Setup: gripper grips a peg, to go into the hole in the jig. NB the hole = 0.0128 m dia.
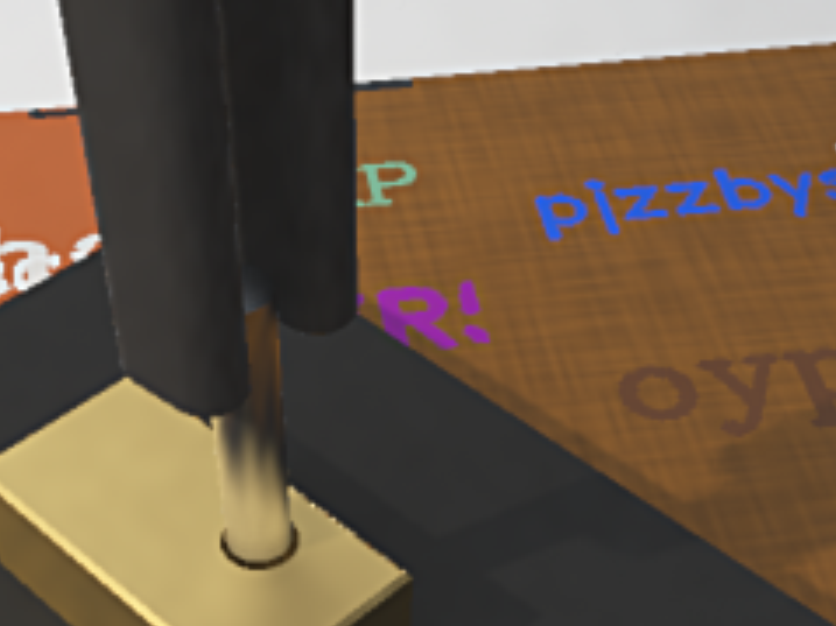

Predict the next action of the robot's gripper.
It's lined up and straight, so slide it straight in.
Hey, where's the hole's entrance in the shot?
(259, 540)
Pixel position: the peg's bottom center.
(259, 537)
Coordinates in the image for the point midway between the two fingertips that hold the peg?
(242, 340)
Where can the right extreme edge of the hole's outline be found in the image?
(299, 536)
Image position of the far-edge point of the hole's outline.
(257, 511)
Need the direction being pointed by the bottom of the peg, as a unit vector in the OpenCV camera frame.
[0.00, 0.61, 0.80]
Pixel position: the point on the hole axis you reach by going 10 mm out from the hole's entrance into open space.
(256, 496)
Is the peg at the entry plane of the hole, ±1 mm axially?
Yes
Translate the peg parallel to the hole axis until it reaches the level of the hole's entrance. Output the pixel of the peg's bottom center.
(259, 538)
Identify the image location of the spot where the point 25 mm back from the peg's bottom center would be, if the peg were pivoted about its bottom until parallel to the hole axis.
(248, 422)
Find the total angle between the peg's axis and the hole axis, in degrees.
0 deg
